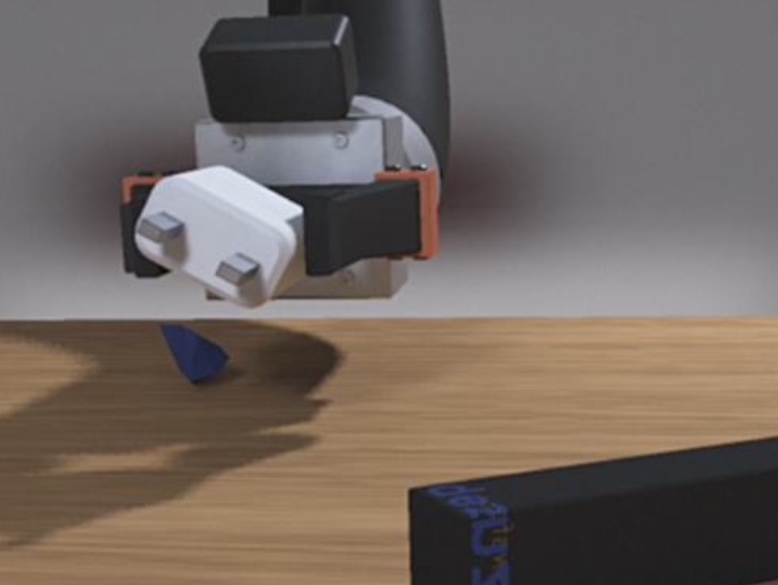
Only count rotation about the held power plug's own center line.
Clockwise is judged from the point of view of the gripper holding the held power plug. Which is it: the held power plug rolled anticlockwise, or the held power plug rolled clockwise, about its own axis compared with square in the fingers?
Anticlockwise
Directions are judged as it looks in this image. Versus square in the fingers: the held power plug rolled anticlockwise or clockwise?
Clockwise
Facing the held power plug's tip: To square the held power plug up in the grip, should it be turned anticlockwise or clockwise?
Anticlockwise
